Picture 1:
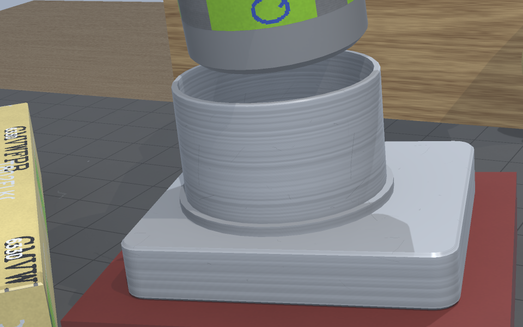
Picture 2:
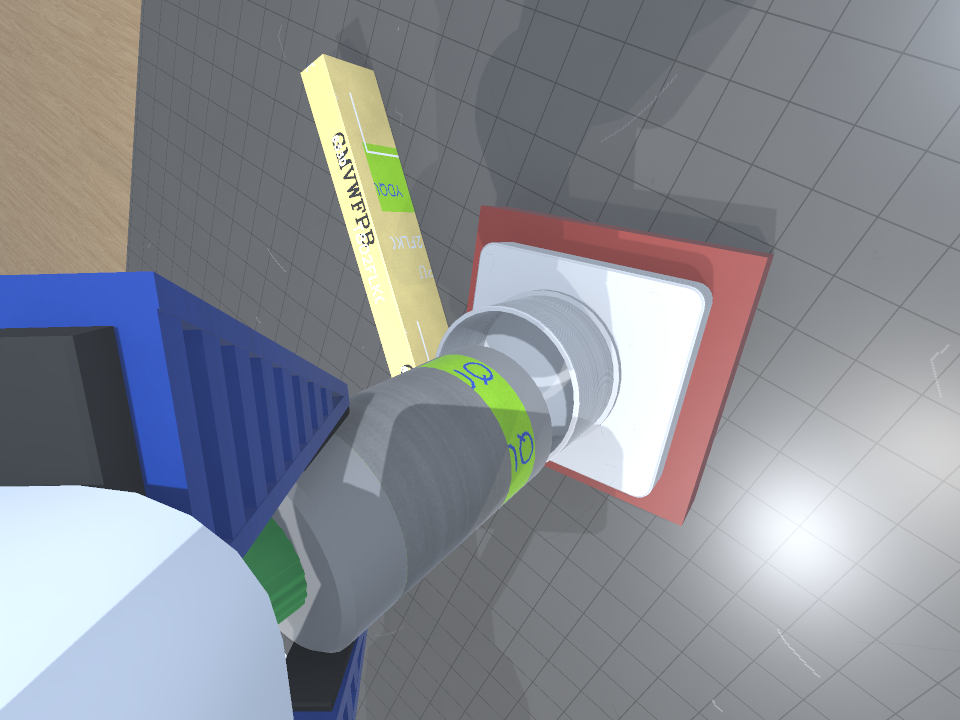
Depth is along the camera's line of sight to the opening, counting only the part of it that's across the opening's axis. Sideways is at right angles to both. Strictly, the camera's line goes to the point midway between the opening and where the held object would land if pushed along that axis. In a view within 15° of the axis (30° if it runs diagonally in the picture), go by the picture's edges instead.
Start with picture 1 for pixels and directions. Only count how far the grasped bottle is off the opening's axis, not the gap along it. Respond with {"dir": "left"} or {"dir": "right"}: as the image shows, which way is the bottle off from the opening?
{"dir": "right"}

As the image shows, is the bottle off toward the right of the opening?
Yes

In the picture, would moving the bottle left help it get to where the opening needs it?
Yes

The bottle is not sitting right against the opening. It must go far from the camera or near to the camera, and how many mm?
Far from the camera, by 5.8 mm.

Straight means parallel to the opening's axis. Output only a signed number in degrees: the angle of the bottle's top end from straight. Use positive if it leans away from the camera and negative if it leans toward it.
-5

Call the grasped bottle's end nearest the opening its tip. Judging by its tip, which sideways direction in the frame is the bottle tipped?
Right
